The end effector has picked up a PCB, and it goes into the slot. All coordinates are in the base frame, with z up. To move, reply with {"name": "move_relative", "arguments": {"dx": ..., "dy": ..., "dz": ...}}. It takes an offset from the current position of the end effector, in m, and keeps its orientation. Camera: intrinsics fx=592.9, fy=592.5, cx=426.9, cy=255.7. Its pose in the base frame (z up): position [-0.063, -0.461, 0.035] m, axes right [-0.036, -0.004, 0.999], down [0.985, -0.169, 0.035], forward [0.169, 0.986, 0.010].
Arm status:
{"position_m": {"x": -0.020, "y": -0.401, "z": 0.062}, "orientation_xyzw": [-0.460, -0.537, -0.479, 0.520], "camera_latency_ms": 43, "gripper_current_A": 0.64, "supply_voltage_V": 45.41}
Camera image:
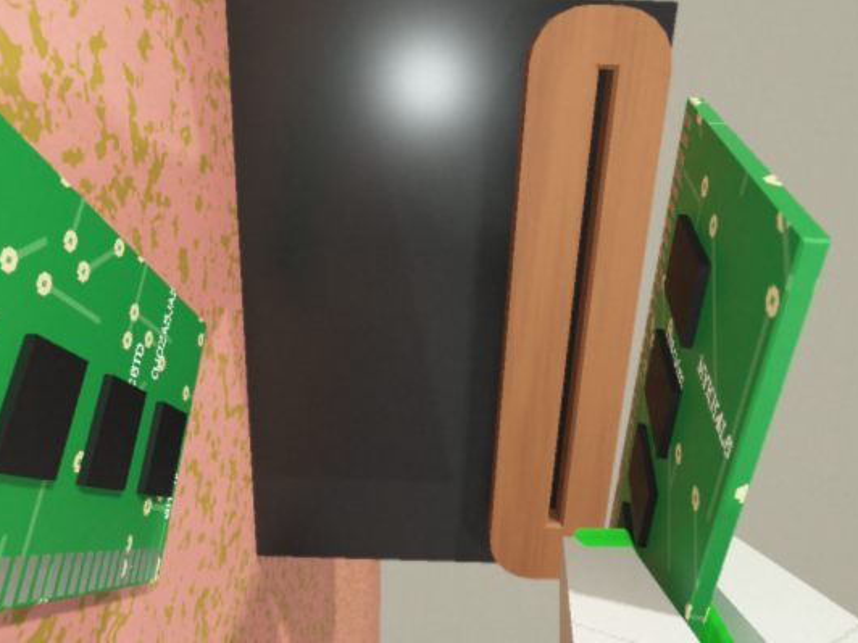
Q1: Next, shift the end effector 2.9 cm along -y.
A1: {"name": "move_relative", "arguments": {"dx": 0.000, "dy": -0.029, "dz": 0.000}}
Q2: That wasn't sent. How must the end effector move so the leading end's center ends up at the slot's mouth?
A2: {"name": "move_relative", "arguments": {"dx": -0.006, "dy": 0.029, "dz": -0.001}}
